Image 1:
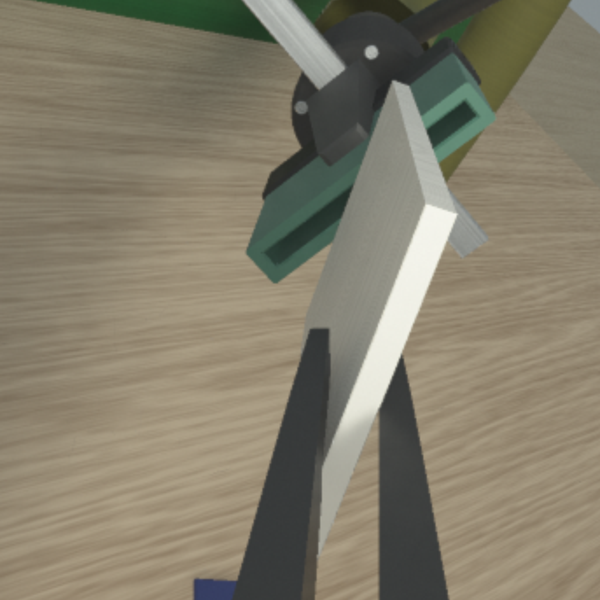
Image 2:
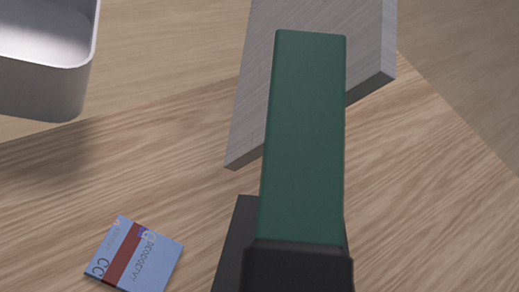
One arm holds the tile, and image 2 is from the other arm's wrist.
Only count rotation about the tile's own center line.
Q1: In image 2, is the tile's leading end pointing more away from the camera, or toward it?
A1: toward

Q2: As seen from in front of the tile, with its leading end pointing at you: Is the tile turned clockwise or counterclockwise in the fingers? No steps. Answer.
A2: counterclockwise

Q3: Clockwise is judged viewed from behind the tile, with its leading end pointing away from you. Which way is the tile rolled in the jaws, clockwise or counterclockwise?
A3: clockwise

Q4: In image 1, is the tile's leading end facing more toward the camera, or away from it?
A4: away

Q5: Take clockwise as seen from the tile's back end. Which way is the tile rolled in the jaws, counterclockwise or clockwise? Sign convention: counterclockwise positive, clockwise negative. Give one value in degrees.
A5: -20

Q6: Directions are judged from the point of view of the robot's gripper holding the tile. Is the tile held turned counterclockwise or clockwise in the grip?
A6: clockwise
